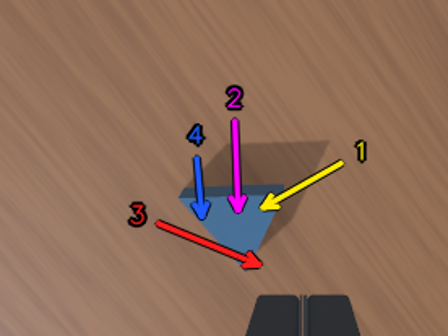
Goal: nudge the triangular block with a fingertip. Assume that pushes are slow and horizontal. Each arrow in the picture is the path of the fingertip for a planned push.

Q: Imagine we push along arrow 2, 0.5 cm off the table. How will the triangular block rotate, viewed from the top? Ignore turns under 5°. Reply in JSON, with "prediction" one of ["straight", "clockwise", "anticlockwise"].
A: {"prediction": "straight"}
